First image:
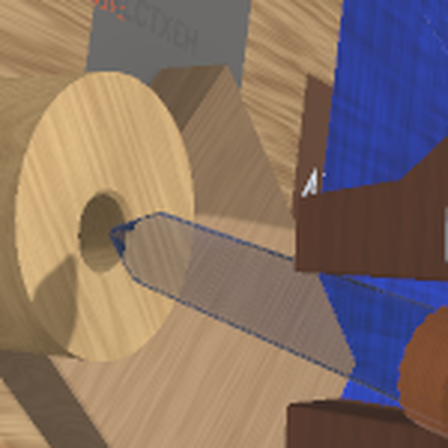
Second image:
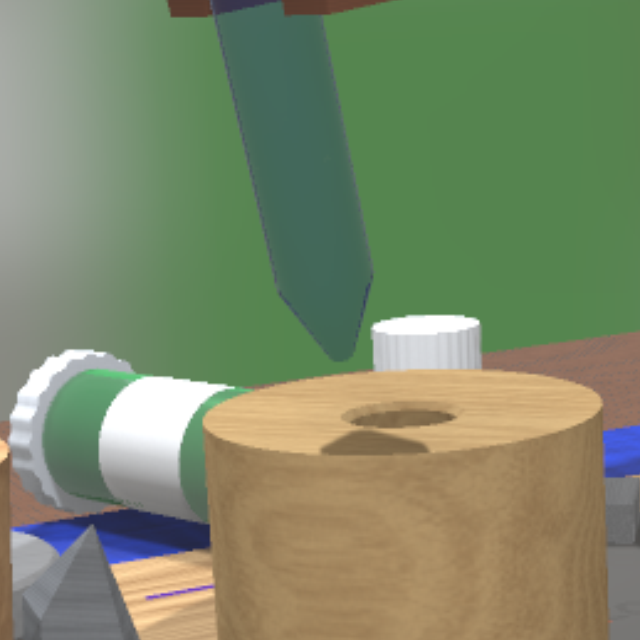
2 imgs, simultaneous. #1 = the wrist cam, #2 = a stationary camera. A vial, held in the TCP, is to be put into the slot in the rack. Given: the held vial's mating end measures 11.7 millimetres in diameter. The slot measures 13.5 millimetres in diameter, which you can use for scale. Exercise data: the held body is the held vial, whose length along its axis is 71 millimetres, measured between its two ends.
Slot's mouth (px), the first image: (106, 234)
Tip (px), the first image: (117, 234)
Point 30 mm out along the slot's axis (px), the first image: (260, 241)
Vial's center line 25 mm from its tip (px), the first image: (215, 273)
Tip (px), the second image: (341, 355)
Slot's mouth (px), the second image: (403, 414)
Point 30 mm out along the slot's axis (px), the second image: (391, 171)
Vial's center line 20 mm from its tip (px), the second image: (309, 208)
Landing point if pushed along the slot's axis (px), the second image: (345, 424)
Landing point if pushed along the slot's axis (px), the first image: (75, 232)

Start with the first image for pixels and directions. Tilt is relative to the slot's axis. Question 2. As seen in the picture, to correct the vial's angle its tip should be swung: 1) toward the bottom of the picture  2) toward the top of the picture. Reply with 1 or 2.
1

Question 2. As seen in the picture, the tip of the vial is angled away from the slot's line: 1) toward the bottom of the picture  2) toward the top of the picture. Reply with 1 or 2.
2

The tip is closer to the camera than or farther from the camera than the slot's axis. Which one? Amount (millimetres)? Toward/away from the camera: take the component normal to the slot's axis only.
8.4 mm closer

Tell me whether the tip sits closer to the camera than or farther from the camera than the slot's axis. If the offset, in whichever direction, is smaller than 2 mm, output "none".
Closer

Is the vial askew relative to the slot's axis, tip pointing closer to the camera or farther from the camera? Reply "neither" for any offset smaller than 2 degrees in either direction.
Farther

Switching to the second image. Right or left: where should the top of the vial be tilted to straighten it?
right
